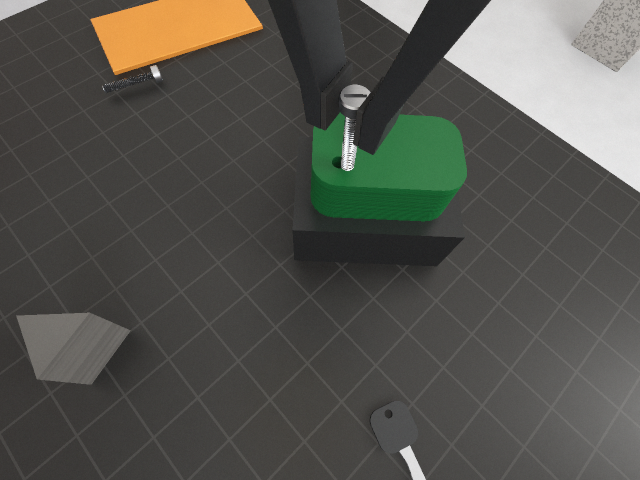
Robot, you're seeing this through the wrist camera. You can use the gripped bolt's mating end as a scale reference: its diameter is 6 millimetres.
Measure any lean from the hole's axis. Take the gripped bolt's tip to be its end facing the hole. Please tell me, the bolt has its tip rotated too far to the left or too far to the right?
Too far to the right.
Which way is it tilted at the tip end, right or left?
right
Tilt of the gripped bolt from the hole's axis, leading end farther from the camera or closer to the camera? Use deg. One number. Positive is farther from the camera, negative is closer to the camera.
0.9
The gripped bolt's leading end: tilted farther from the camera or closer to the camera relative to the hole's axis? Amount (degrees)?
Farther, 0.9°
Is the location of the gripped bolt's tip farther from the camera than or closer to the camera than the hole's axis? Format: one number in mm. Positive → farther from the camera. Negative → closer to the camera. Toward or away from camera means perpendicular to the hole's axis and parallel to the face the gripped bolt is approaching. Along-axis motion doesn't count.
-2
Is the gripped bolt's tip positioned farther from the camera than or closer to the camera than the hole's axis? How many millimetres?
Closer, 2 mm
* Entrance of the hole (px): (339, 162)
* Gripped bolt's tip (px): (347, 165)
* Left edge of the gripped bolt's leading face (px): (340, 164)
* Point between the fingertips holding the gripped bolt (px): (350, 122)
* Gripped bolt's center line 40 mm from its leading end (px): (355, 95)
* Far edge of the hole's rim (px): (340, 156)
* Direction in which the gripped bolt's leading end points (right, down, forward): [0.00, 0.40, 0.91]
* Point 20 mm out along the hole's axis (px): (343, 131)
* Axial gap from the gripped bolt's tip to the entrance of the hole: 1 mm
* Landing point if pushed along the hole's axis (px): (347, 167)
